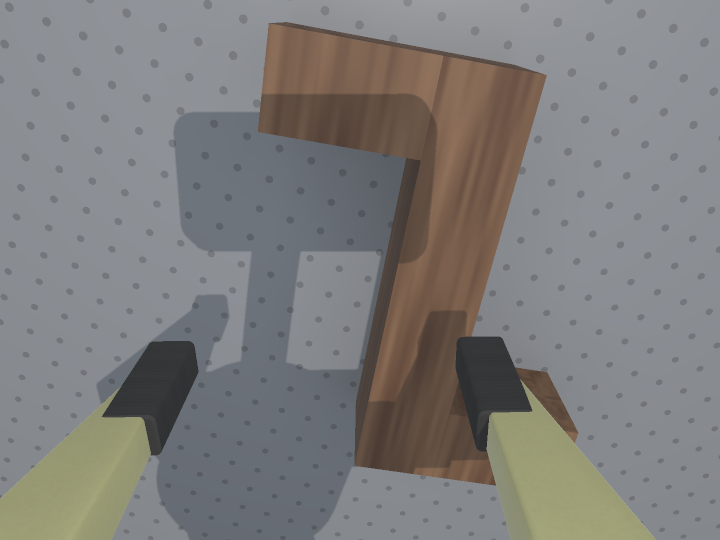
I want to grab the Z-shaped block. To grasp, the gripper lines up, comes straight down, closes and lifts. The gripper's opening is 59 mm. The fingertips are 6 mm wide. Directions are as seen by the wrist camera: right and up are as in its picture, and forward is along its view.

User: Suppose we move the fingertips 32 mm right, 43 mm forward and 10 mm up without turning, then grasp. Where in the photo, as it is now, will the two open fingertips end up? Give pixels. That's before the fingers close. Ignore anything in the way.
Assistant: [344, 304] and [540, 301]

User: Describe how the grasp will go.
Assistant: It's held firmly, and lifts cleanly.

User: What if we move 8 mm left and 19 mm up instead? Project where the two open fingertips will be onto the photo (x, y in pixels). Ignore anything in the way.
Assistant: [164, 276] and [422, 272]

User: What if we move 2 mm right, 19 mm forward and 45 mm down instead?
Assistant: [226, 519] and [452, 517]

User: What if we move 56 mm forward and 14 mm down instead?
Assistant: [245, 373] and [427, 370]

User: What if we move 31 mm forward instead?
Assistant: [228, 340] and [437, 337]

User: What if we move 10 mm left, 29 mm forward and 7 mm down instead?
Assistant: [189, 368] and [401, 365]
